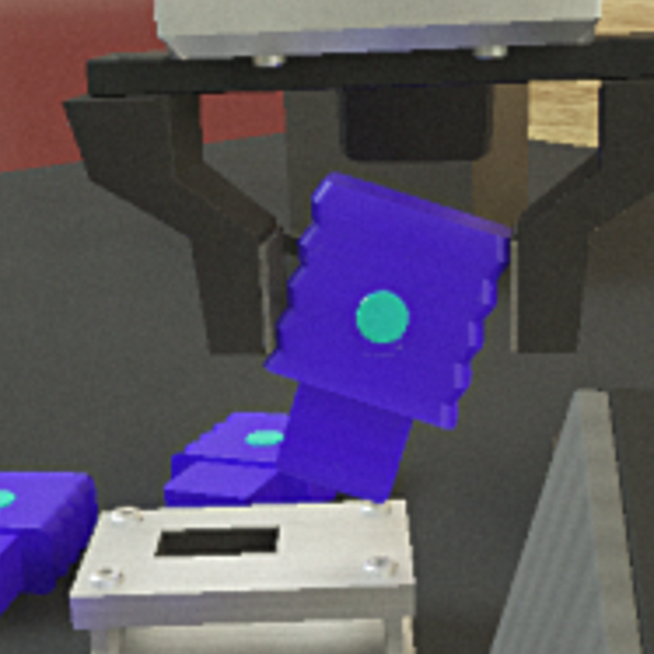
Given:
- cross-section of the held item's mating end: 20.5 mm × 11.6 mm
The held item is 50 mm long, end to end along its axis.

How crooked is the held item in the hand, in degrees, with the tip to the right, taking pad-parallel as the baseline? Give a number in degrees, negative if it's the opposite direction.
-19
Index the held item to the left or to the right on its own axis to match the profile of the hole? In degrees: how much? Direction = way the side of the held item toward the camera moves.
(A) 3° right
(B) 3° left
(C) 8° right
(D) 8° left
C
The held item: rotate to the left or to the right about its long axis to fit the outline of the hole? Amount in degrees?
right, 8°
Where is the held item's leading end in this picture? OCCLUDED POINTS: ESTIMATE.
(333, 478)
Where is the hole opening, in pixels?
(218, 541)
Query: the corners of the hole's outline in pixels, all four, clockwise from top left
(163, 530), (277, 526), (274, 552), (156, 557)
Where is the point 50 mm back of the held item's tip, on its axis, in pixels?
(419, 206)
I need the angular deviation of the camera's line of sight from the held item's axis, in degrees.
71°
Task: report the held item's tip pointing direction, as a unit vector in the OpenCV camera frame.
[-0.28, 0.89, 0.35]
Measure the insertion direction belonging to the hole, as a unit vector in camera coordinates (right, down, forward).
[0.05, 0.93, 0.38]
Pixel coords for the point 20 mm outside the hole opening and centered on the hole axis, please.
(210, 437)
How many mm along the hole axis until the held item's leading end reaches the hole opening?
11.2 mm
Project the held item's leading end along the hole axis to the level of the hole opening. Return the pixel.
(335, 536)
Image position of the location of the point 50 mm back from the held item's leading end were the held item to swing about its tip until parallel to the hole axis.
(320, 195)
